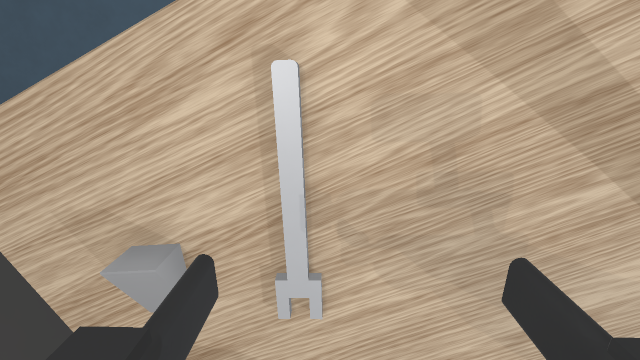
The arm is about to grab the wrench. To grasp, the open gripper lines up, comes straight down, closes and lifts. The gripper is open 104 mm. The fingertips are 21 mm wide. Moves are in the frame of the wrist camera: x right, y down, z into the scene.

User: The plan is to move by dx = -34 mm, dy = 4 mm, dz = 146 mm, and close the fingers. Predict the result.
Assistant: It's held firmly, and lifts cleanly.
